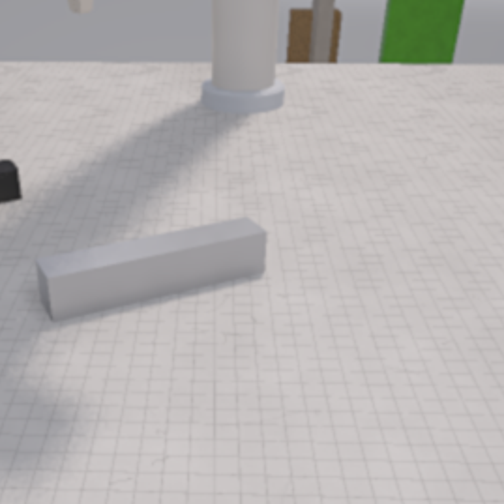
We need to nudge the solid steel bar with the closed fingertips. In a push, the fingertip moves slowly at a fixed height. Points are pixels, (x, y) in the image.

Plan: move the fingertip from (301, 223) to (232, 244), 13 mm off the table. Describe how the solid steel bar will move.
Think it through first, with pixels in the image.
In the image, it goes mostly left.
The center of mass is at (156, 266).
The push's line passes through the center of mass.
Pushing left, through the center of mass, slides it with almost no turn.
Answer: It slides along with almost no turn.
